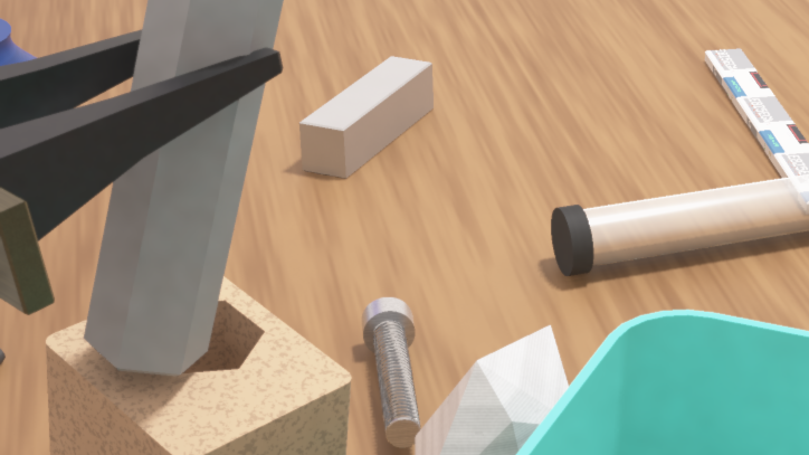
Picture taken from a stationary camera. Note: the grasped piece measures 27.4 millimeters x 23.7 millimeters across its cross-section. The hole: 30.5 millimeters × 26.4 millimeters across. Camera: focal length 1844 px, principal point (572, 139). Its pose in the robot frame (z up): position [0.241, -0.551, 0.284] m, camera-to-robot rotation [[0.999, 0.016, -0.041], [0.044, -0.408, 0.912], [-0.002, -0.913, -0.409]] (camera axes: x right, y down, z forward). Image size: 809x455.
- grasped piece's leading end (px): (145, 349)
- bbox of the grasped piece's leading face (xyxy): [92, 324, 197, 375]
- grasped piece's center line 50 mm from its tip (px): (186, 145)
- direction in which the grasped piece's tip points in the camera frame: [-0.25, 0.91, 0.33]
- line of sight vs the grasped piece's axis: 61.5°
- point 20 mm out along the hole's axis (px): (199, 264)
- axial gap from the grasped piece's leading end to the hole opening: 3.9 mm
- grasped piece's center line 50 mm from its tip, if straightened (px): (144, 158)
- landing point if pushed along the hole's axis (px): (145, 363)
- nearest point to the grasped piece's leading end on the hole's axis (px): (198, 322)
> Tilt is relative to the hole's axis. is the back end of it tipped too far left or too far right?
right
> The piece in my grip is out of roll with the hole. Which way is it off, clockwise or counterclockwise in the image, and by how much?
Clockwise, by 2.4°.
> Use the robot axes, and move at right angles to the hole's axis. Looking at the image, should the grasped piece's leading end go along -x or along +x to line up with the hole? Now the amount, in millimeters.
+x, 9.3 mm
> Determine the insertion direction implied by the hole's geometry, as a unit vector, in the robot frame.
[-0.12, 0.11, -0.99]
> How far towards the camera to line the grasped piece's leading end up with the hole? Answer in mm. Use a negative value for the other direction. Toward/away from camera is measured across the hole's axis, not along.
-9.5
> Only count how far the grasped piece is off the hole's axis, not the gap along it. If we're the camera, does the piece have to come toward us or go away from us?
away from us
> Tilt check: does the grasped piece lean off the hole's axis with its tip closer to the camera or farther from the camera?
closer
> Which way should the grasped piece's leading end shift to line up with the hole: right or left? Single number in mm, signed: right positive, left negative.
11.8
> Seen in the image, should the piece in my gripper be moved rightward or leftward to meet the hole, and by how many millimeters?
Rightward, 11.8 mm
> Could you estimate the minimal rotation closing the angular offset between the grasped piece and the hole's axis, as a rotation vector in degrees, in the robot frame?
[10, -8, -2]
